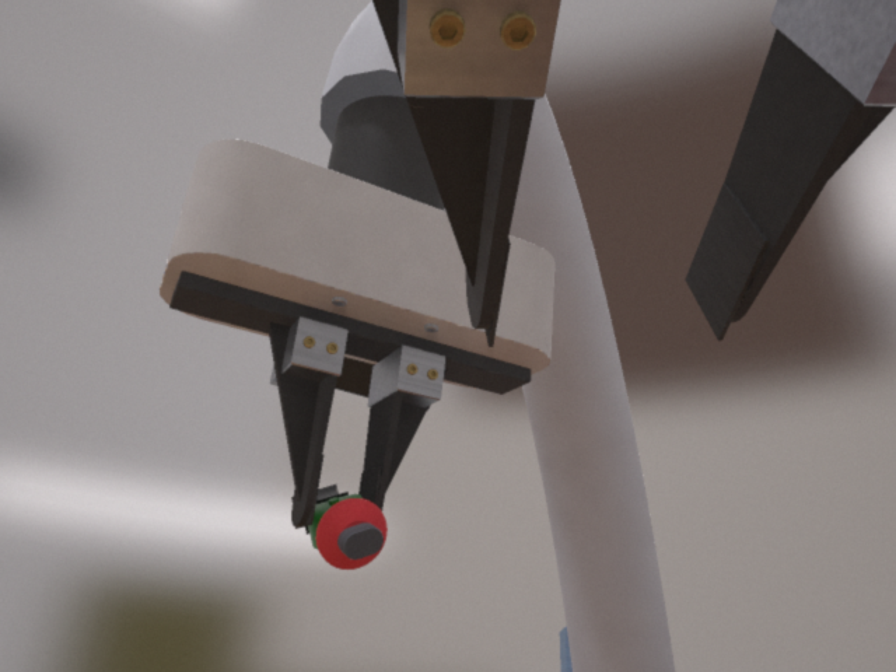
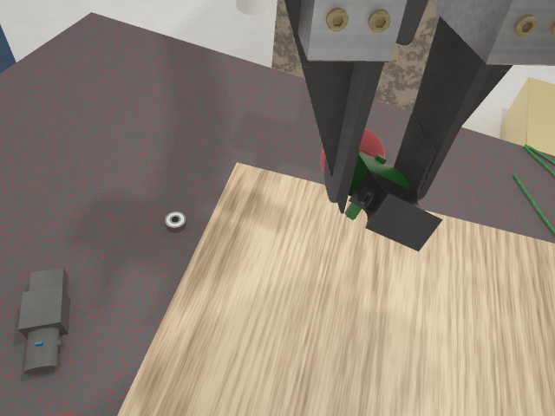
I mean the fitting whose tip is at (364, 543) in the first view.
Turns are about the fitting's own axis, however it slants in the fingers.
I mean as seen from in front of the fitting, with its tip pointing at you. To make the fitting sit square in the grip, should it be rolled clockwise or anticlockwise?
clockwise

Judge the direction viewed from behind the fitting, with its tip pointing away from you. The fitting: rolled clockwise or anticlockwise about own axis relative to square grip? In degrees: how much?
26° clockwise

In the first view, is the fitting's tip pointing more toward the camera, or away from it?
toward
